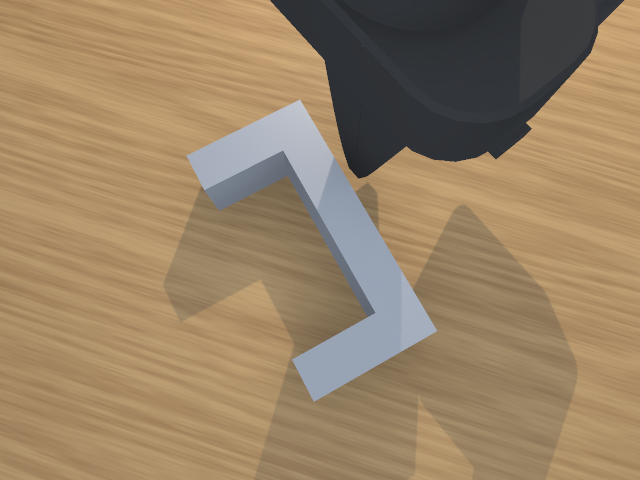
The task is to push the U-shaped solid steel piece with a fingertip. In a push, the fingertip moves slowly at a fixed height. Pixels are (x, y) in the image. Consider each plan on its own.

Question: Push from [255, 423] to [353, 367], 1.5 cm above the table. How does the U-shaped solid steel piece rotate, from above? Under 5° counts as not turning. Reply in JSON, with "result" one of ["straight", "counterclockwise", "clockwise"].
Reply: {"result": "counterclockwise"}

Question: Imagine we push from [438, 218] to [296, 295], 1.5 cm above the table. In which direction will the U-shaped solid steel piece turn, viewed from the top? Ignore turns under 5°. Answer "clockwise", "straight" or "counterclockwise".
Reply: clockwise

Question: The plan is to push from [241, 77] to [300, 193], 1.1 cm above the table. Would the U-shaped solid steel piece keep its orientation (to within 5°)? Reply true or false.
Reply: true

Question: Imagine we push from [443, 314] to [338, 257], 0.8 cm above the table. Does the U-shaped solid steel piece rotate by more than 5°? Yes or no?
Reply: Yes

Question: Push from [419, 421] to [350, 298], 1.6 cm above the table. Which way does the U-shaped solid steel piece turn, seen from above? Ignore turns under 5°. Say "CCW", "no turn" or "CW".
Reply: no turn

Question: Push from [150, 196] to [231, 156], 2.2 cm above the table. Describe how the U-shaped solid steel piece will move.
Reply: It slides, and turns clockwise by about 15° (seen from above).
